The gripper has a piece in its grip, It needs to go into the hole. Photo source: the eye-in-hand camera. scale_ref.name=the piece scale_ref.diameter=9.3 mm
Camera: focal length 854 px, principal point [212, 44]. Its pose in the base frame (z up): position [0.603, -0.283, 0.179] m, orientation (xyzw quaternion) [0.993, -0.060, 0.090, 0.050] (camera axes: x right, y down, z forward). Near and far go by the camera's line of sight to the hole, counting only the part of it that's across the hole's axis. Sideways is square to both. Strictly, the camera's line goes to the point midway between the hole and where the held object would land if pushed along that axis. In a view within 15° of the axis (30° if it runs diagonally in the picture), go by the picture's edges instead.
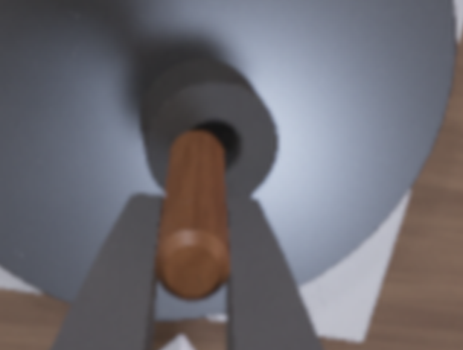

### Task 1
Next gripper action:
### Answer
Swing the piece's back end 6.1° to the right and 7.2° away from the viewer, pivoting on its leading end. Move the piece 3 mm to the right and 1 mm away from the viewer. Then push it straight in.
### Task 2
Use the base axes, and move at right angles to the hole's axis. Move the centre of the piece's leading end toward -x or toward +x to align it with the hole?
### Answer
+x
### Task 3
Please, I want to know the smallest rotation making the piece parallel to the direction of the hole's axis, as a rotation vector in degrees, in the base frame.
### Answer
[5, 8, 1]
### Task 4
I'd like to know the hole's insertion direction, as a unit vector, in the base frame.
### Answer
[0.05, 0.14, -0.99]
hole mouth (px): [213, 147]
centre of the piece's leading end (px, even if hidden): [196, 154]
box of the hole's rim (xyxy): [185, 121, 240, 173]
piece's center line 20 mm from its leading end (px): [195, 192]
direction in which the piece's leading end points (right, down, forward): [-0.01, -0.16, 0.99]
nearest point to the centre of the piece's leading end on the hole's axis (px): [216, 154]
